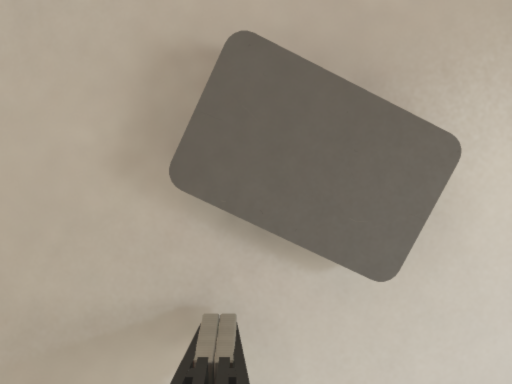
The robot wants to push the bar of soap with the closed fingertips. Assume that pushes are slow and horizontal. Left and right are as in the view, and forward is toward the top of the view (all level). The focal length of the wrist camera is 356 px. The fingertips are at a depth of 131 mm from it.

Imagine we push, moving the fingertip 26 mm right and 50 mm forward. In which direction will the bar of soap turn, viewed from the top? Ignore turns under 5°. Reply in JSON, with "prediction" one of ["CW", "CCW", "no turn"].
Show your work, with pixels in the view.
The push goes from [220, 333] to [291, 199].
In the view, it goes mostly up.
The center of mass is at [309, 160].
The push's line passes through the center of mass.
Pushing up, through the center of mass, slides it with almost no turn.
Answer: {"prediction": "no turn"}

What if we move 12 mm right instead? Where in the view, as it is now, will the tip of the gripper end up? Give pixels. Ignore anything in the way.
[253, 333]

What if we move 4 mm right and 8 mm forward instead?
[231, 311]
